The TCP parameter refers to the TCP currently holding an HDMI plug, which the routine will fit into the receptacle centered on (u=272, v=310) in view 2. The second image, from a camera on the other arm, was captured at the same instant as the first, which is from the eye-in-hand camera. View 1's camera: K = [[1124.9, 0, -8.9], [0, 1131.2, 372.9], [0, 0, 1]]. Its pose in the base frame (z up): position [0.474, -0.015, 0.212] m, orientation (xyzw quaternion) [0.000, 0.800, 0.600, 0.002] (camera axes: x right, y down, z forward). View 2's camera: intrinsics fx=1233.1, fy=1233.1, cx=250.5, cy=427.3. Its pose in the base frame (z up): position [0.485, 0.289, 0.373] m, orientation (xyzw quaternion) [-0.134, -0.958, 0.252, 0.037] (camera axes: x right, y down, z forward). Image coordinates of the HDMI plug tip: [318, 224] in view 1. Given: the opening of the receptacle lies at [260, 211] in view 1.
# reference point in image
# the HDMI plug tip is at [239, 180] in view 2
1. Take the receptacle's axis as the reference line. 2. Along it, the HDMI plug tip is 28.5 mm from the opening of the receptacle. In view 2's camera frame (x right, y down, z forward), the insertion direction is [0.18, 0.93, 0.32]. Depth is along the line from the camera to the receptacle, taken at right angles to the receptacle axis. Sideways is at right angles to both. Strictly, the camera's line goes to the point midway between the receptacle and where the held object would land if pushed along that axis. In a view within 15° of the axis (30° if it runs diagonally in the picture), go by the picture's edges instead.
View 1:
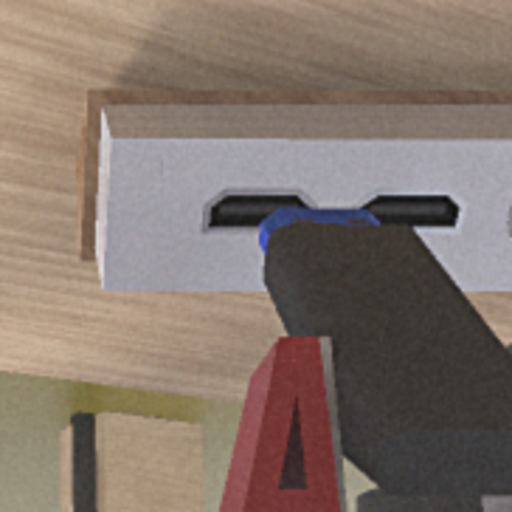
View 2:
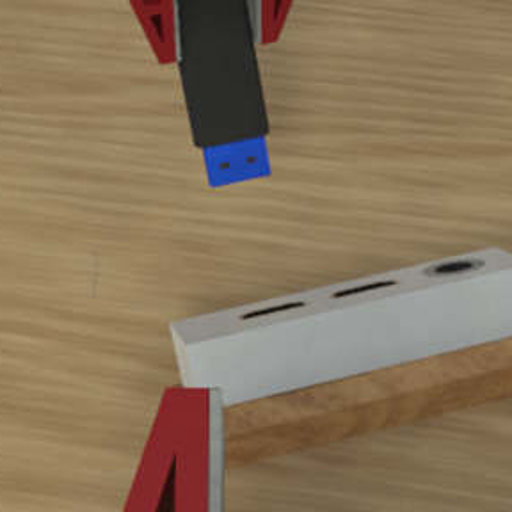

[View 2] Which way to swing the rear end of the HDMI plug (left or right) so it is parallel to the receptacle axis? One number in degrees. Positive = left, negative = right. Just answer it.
0
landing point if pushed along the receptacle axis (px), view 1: [269, 142]
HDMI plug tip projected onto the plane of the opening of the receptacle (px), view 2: [262, 301]
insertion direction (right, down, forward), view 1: [0.00, -0.52, 0.86]
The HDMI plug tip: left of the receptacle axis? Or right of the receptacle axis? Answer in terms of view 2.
left
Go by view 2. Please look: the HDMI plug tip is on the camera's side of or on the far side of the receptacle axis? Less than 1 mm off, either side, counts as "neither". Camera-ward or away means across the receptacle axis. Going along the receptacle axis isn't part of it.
far side
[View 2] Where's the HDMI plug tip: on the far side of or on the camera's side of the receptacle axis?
far side
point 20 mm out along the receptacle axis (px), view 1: [290, 271]
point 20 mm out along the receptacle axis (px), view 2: [256, 223]
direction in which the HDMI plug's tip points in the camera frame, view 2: [0.18, 0.93, 0.32]
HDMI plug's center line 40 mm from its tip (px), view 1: [428, 406]
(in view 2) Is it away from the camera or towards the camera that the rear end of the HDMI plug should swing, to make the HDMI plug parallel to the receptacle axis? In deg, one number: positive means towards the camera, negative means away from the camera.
0
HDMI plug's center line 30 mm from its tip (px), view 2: [214, 44]
